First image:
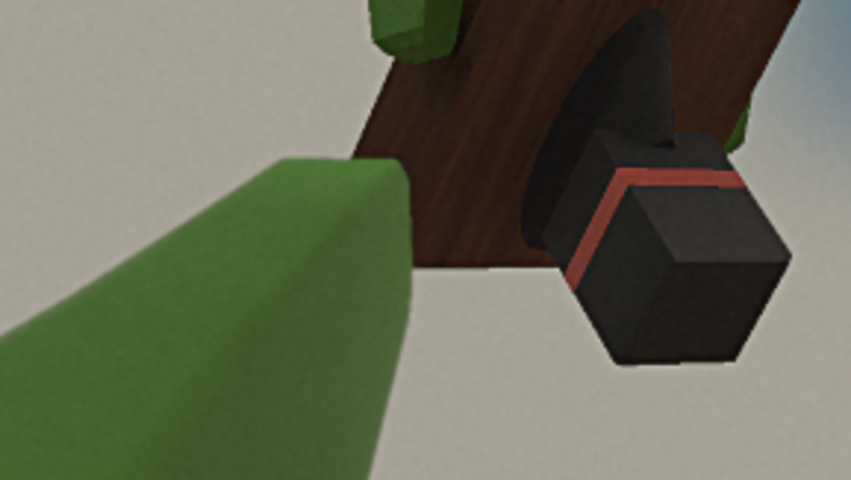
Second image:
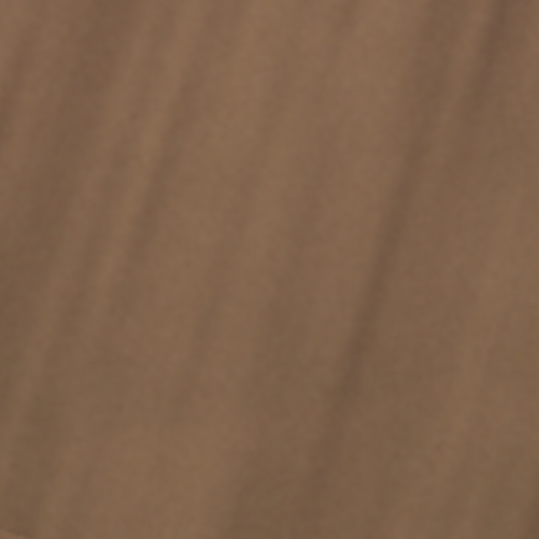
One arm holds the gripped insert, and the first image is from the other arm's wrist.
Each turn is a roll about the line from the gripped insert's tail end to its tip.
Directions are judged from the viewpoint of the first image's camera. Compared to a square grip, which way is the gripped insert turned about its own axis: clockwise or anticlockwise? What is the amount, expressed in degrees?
16° anticlockwise

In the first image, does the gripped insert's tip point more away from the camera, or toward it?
toward

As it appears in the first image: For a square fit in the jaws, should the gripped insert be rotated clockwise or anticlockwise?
clockwise
